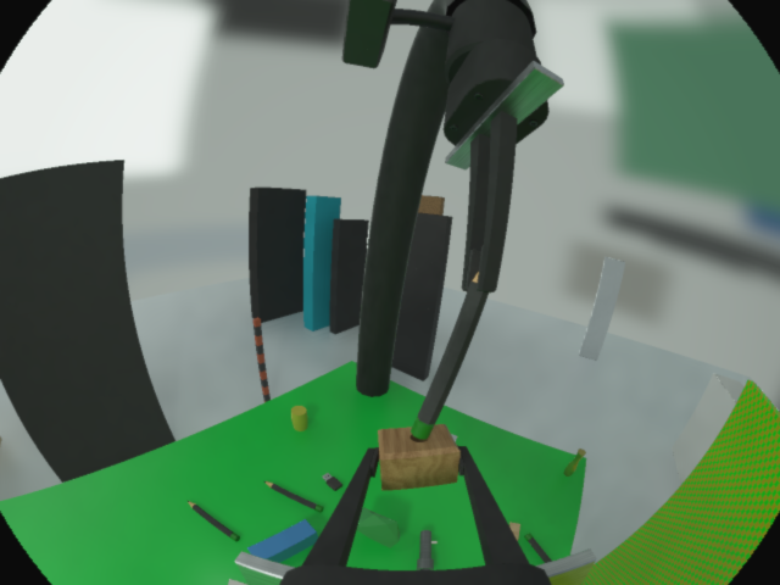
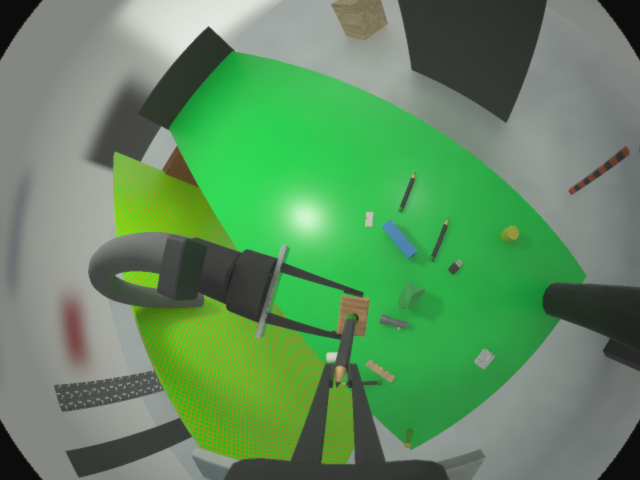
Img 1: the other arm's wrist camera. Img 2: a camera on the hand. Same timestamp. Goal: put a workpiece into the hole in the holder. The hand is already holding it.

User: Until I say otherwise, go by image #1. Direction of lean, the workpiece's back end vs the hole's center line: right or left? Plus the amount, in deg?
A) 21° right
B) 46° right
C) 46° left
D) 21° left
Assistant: A
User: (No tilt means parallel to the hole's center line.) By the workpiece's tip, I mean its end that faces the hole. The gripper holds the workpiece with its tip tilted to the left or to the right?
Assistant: The tip is tilted to the left.
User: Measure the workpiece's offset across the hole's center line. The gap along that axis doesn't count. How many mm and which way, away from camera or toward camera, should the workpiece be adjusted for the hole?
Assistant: 2.7 mm away from the camera.
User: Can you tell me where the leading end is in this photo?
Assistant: [419, 435]
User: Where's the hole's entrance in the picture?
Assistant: [420, 437]
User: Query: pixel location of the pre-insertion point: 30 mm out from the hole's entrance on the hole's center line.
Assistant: [420, 388]
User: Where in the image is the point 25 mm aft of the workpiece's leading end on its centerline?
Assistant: [436, 396]
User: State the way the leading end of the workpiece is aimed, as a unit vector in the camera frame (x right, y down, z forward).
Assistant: [-0.34, 0.94, 0.05]
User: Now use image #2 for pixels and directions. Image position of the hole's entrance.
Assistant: [353, 318]
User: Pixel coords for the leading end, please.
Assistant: [351, 317]
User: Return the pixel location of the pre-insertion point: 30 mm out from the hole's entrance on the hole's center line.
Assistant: [353, 322]
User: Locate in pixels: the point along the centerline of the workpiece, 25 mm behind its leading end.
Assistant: [348, 329]
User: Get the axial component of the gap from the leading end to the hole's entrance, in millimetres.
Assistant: 3.1
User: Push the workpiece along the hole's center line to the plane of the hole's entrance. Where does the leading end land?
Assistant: [351, 317]
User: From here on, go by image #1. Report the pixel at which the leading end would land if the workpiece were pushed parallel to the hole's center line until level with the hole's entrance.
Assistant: [419, 439]
